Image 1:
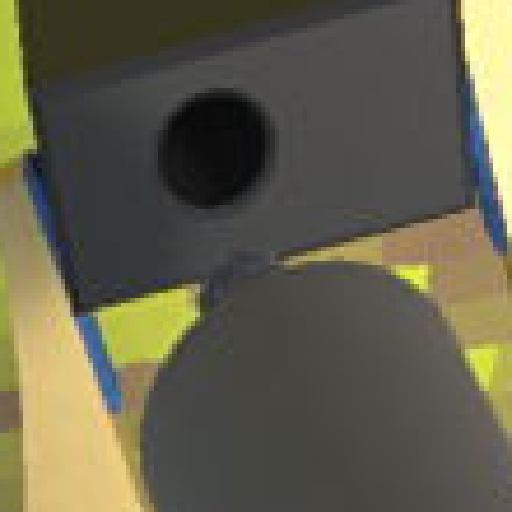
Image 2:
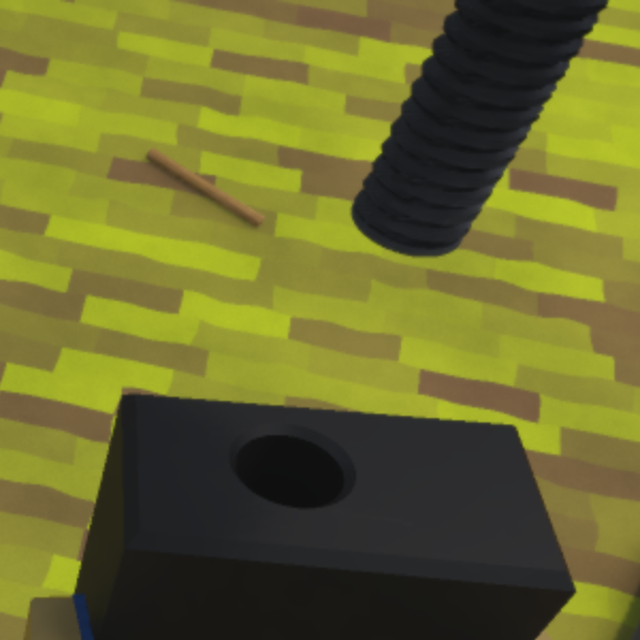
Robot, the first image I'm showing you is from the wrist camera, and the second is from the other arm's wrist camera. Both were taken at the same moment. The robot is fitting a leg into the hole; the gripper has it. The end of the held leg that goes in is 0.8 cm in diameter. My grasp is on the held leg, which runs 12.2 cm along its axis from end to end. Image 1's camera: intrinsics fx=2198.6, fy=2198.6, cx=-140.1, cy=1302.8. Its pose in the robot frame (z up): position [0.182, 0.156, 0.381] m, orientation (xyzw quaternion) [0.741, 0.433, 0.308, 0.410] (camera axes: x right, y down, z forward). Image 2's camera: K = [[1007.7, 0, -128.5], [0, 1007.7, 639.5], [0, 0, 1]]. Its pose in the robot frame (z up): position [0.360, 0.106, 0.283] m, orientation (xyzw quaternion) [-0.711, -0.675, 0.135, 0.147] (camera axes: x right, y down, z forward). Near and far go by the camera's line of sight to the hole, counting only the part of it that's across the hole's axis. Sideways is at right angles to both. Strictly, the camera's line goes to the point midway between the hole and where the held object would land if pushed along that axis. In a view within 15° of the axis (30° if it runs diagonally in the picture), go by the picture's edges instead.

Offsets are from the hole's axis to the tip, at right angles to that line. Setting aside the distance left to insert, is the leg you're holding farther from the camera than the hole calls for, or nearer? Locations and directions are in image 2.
Nearer
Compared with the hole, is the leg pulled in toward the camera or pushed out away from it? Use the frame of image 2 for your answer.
Pulled in
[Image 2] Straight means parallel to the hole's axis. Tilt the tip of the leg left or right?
Right
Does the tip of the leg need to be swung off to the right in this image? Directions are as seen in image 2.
Yes.
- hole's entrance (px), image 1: [213, 156]
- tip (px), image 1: [244, 296]
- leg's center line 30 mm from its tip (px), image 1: [326, 482]
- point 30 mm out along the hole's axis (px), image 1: [251, 313]
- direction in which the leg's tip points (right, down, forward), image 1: [-0.08, -0.75, 0.66]
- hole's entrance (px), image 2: [292, 464]
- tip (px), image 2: [403, 226]
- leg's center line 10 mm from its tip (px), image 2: [485, 80]
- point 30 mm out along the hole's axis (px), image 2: [439, 128]
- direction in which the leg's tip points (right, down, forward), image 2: [-0.08, 0.58, 0.81]
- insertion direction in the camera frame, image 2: [0.01, 0.60, 0.80]
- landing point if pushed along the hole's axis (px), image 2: [292, 475]
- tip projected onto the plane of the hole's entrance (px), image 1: [215, 173]
